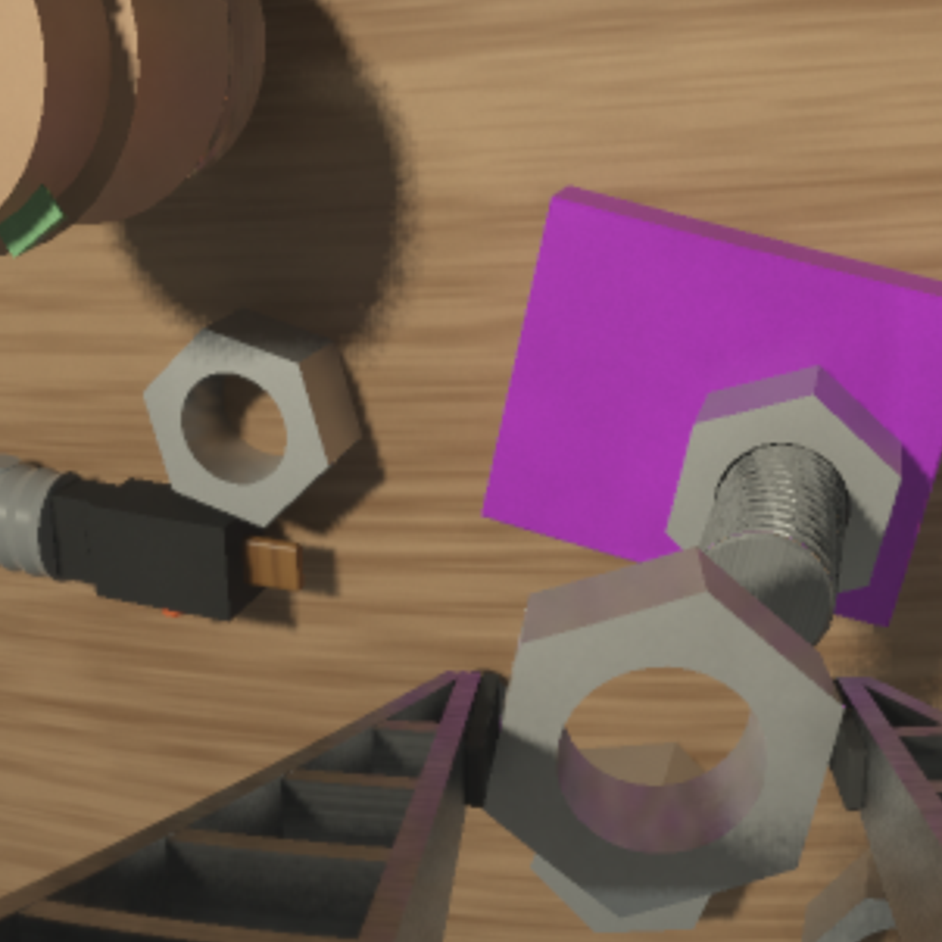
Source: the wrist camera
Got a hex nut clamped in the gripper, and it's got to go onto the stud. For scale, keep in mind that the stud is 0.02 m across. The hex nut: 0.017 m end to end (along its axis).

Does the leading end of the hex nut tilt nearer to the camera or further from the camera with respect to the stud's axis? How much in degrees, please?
10.1° further
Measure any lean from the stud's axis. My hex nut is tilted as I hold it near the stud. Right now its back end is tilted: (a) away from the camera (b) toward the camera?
b
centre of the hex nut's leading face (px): (656, 701)
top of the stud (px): (759, 601)
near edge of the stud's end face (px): (777, 540)
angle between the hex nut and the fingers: 0.0°
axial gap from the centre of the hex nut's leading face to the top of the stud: 32.0 mm
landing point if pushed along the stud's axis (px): (697, 585)
